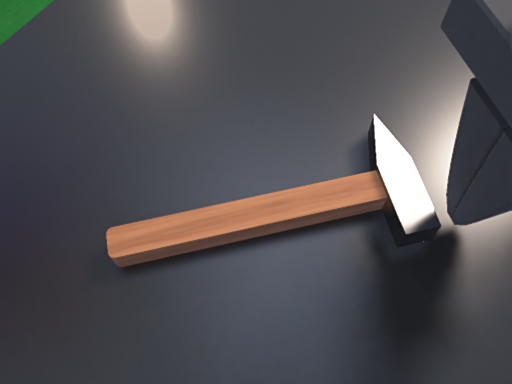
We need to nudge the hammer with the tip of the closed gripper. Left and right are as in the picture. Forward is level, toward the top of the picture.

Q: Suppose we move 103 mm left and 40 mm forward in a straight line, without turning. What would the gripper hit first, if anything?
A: The hammer
